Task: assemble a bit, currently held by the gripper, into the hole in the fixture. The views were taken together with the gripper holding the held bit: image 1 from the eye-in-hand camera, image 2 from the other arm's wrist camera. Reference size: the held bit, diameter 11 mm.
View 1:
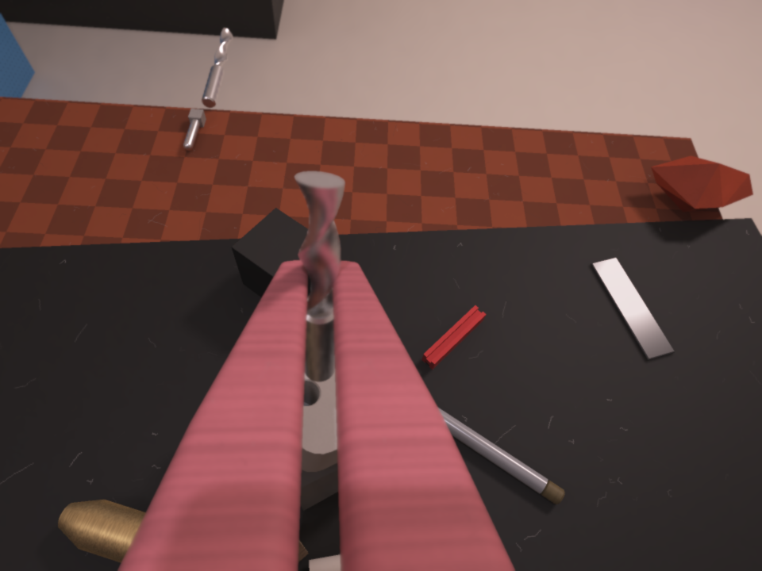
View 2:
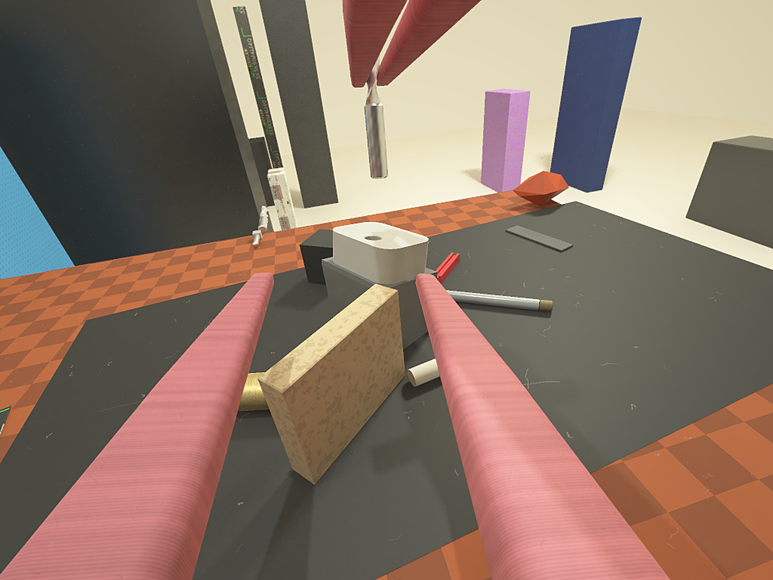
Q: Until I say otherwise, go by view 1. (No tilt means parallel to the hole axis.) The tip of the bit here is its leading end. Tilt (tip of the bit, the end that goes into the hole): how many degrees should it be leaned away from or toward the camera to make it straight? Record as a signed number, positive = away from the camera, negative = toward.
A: -3°
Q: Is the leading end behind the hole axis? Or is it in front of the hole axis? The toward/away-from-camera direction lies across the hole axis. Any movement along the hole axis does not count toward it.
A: in front
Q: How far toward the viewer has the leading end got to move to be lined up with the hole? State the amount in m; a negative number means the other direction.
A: -0.0093
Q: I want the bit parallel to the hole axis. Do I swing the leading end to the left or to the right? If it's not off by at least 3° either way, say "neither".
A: left
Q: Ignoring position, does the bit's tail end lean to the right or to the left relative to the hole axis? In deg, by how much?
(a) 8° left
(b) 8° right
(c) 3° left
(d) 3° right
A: a
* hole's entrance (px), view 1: [306, 392]
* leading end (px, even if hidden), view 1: [319, 369]
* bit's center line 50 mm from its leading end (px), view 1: [319, 289]
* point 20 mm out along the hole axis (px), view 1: [312, 371]
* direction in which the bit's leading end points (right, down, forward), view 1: [-0.10, 0.58, 0.81]
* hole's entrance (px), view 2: [372, 237]
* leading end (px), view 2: [379, 177]
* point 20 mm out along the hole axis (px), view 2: [374, 208]
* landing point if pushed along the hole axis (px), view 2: [376, 241]
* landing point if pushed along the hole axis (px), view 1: [305, 413]
